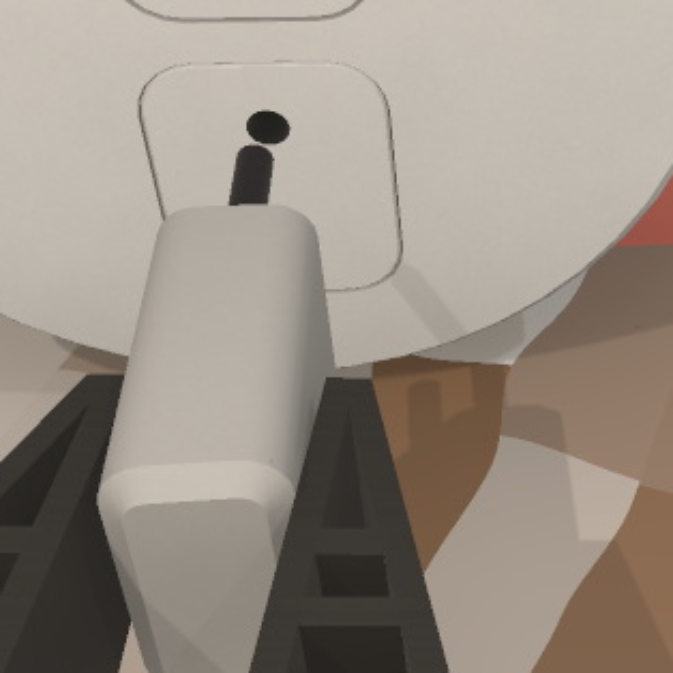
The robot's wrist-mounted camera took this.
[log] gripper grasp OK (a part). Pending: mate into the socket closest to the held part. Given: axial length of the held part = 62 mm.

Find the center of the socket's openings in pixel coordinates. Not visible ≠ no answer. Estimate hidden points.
(277, 185)
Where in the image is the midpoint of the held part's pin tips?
(265, 221)
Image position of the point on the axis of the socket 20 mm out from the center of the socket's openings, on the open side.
(267, 282)
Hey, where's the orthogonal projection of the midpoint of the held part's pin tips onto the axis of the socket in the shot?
(270, 251)
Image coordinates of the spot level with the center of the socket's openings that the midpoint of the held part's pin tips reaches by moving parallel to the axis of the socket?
(273, 155)
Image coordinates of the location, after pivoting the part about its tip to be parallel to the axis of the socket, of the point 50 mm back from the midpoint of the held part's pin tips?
(231, 527)
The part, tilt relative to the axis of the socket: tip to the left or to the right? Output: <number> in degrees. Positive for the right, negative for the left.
0.7
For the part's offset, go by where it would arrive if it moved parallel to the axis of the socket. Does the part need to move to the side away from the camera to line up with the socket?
Yes
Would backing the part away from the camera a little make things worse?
No
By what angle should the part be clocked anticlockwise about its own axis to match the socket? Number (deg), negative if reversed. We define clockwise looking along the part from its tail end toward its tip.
0.0
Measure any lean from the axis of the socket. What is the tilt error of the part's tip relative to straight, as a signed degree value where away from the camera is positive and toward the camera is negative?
+3.3°
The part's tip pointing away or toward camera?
away
